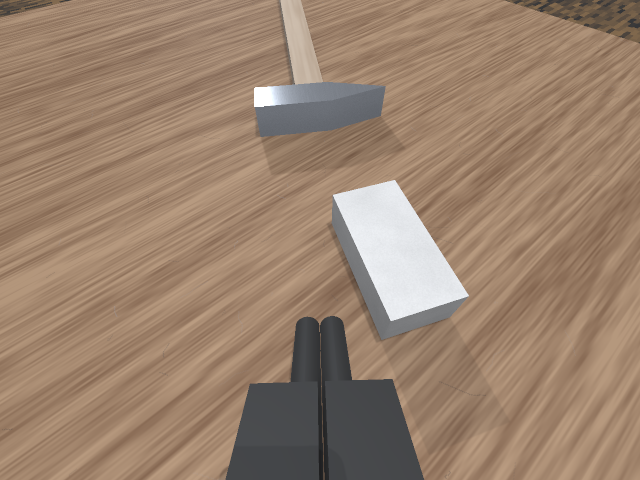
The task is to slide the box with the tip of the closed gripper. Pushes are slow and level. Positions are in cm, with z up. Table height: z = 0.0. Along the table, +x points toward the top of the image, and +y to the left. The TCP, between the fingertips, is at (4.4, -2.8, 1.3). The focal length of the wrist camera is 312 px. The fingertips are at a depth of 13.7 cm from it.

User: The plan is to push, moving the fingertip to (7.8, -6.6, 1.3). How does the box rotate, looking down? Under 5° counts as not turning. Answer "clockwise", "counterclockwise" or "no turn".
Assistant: counterclockwise

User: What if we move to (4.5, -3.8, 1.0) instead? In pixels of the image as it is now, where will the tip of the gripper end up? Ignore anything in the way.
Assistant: (340, 337)

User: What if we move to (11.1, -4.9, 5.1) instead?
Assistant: (365, 165)

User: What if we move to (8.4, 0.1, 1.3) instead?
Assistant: (262, 259)
